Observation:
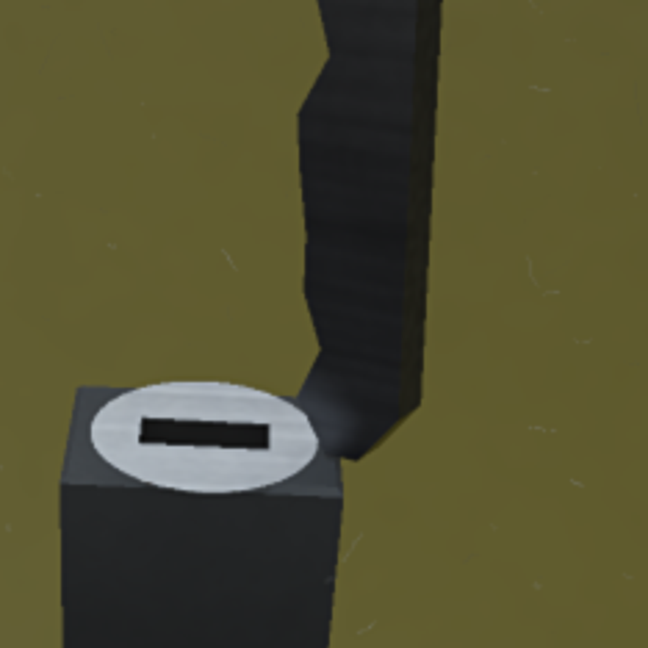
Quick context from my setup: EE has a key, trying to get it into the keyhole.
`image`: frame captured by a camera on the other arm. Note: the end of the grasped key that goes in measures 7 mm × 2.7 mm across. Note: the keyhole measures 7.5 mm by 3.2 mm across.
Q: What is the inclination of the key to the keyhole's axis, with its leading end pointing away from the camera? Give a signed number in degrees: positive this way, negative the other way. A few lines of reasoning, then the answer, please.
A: Leading end at (352, 449)
20 mm back along its center line: (363, 83)
If it were straight, that would be at (389, 94)
The difference has a component of 11.9 px away from the camera
At about 6.23 px/mm, that's 11.9 / 6.23 = 1.9 mm
Its back end leans asin(1.9 / 20) = 5° that way, so its leading end points towards the camera
Answer: -5

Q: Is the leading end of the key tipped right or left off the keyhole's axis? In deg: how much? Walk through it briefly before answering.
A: Leading end at (352, 449)
20 mm back along its center line: (363, 83)
If it were straight, that would be at (389, 94)
The difference has a component of 25.2 px left
At about 19.96 px/mm, that's 25.2 / 19.96 = 1.3 mm
Its back end leans asin(1.3 / 20) = 4° that way, so its leading end points right
Answer: 4° right

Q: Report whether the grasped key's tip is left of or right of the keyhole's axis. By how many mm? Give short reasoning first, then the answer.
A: Leading end at (352, 449), keyhole at (204, 434)
Gap along the axis ≈ 0.3 mm
Pushed straight in, it lands at (352, 454)
Its miss has a component of 148.4 px right
Scale that way ≈ 17.48 px/mm
Offset = 148.4 / 17.48 = 8.5 mm
Answer: 8.5 mm right

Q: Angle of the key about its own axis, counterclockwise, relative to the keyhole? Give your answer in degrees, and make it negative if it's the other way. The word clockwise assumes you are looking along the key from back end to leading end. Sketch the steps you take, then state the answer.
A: Across its leading end, its midline runs from (336, 445) to (369, 453)
Matched to the keyhole, that would run from (334, 449) to (371, 449)
So it's rolled about 33° clockwise
Answer: -33

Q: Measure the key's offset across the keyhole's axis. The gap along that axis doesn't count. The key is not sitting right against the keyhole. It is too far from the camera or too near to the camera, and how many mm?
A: Too near to the camera, by 1.1 mm.

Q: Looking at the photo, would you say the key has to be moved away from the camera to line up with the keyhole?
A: Yes
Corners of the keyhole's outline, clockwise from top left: (141, 417), (269, 424), (270, 451), (138, 444)
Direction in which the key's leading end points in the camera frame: [-0.01, 0.85, 0.52]
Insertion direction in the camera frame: [-0.07, 0.80, 0.60]
